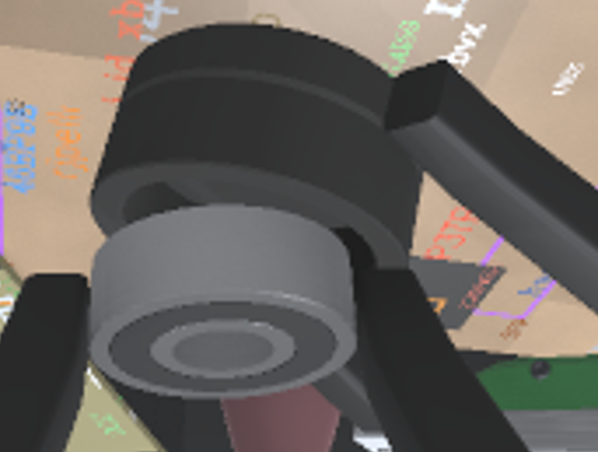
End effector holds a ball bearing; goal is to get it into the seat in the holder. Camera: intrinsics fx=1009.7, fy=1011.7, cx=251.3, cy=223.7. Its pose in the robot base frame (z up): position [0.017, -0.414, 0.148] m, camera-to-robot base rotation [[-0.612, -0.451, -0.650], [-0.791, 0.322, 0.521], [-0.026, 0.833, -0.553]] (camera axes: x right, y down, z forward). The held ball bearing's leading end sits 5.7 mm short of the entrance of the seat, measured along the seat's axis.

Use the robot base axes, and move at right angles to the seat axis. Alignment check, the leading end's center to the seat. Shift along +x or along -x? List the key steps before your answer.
Move right ≈ 2.6 mm, along [-0.71, -0.69, 0.17]
Move to the far side ≈ 1.7 mm, along [-0.71, 0.69, -0.17]
x: 2.6 × -0.71 + 1.7 × -0.71 = -3.1 mm
Answer: -x
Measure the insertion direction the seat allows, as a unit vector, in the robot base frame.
[0.00, -0.24, -0.97]
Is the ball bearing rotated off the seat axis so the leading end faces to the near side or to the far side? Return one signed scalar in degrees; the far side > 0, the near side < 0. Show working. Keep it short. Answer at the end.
If it were straight, the ball bearing would be seen about 69° from end-on
It's seen about 62° from end-on
Its tail end leans 69 - 62 = 7° to the near side, so its leading end points to the far side
Answer: 7
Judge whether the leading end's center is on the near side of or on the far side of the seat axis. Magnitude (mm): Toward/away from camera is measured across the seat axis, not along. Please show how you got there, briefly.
Leading end at (221, 271), seat at (245, 245)
Gap along the axis ≈ 5.7 mm
Pushed straight in, it lands at (229, 237)
Its miss has a component of 4.3 px to the near side
Scale that way ≈ 2.63 px/mm
Offset = 4.3 / 2.63 = 1.6 mm
Answer: near side, 1.6 mm
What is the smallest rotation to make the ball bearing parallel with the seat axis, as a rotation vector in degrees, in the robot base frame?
[-15, 5, -1]
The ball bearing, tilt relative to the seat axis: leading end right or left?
left
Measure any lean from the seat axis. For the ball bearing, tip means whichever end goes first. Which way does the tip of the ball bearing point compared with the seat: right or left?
Left
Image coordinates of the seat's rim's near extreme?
(260, 190)
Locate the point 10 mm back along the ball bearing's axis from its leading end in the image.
(223, 334)
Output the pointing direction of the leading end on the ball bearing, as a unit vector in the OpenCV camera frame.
[-0.04, -0.86, 0.50]
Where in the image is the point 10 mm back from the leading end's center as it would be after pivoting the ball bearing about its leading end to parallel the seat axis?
(205, 335)
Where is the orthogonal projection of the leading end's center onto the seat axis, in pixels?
(237, 280)
